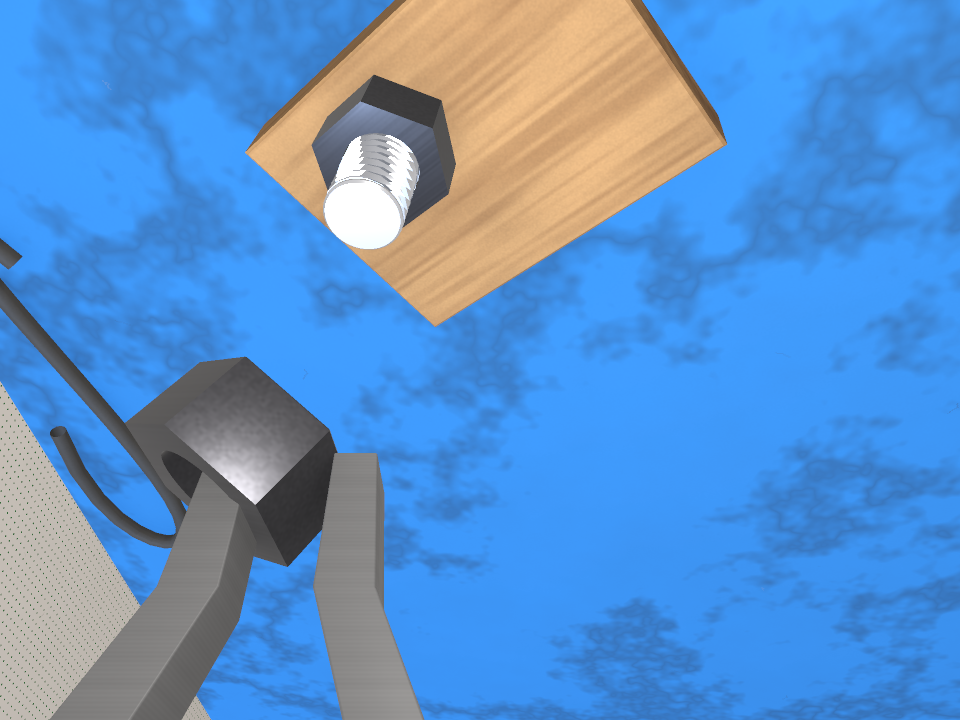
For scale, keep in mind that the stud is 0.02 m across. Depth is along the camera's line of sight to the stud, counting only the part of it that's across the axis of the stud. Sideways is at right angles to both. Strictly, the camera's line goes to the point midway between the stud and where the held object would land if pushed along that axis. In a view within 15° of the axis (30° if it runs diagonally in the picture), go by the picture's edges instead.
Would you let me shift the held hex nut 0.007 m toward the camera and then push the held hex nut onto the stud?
No. Tilt the held hex nut's tail end 24 deg right and 17 deg toward the camera, pivoting on its leading end. Then make that move, and guide it straight on.
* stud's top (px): (362, 217)
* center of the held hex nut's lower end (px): (277, 427)
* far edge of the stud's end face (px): (351, 245)
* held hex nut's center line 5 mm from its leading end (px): (257, 446)
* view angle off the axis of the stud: 35 deg
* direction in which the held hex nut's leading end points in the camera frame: [0.56, -0.62, 0.55]

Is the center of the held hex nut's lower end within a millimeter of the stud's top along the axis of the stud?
no
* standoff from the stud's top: 0.062 m
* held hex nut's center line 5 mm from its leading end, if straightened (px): (268, 448)
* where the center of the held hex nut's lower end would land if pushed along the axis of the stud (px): (352, 237)
